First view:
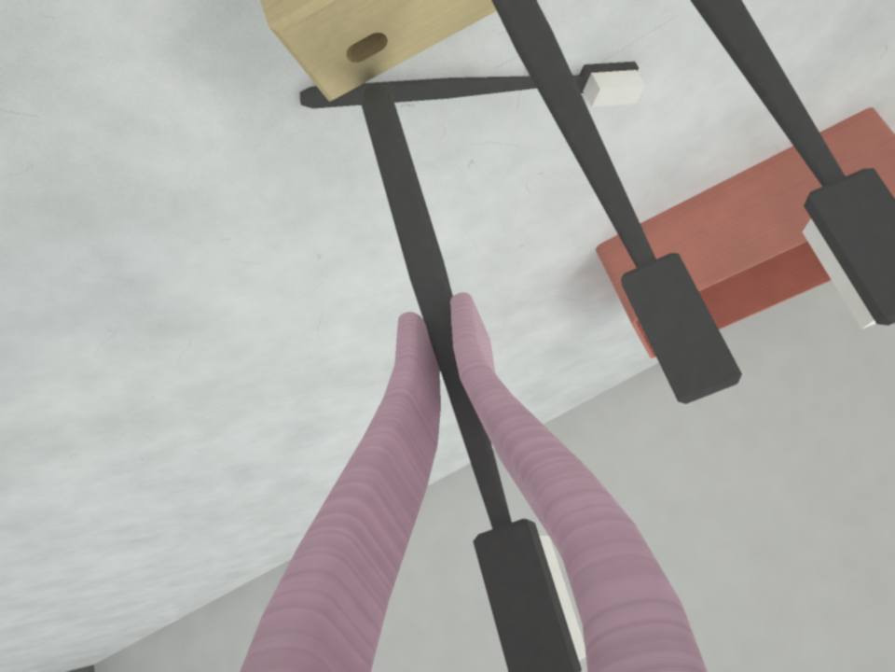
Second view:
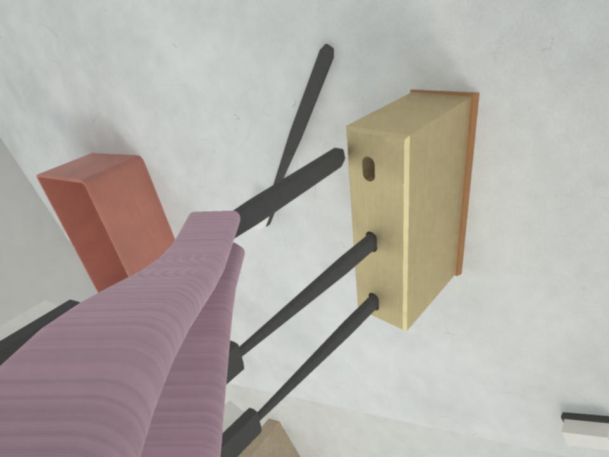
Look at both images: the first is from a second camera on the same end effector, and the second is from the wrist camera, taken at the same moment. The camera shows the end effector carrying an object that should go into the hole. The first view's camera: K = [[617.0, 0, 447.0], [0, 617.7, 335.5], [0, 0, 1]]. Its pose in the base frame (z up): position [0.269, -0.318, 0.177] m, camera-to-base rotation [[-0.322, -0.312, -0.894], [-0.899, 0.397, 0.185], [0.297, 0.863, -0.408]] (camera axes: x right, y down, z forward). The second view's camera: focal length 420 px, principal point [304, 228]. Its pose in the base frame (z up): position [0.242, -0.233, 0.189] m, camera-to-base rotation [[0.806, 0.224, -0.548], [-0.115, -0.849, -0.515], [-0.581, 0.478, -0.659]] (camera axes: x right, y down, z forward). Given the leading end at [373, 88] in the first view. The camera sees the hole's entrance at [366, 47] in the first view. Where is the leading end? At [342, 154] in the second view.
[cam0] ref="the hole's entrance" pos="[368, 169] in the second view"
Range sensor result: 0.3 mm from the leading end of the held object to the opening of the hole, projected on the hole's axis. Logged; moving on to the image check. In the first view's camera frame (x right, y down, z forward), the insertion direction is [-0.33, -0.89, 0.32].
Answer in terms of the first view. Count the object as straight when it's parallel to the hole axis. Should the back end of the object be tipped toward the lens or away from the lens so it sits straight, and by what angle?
Away from the lens, 6°
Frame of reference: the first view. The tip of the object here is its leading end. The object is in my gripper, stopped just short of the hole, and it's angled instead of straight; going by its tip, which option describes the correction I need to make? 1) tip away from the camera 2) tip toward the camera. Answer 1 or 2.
2
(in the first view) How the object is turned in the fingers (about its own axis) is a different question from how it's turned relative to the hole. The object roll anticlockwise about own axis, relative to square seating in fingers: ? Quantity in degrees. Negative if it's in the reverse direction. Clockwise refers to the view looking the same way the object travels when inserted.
+10
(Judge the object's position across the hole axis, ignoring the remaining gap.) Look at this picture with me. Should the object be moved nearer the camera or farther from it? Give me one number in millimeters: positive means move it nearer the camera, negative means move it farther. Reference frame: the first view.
+12.9 mm
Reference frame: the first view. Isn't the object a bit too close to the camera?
No
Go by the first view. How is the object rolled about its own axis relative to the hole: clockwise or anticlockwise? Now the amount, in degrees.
8° anticlockwise
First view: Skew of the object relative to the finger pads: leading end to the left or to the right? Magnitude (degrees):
2° left
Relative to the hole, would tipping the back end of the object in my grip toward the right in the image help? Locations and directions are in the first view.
Yes
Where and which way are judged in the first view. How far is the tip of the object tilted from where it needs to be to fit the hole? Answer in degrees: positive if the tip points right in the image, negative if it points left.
+3°
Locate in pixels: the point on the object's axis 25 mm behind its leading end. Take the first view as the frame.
[395, 162]
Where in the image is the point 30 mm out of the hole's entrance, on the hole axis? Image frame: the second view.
[320, 200]
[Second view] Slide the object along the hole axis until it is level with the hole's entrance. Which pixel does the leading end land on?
[342, 154]
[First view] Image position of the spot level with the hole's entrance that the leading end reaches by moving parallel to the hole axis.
[372, 87]
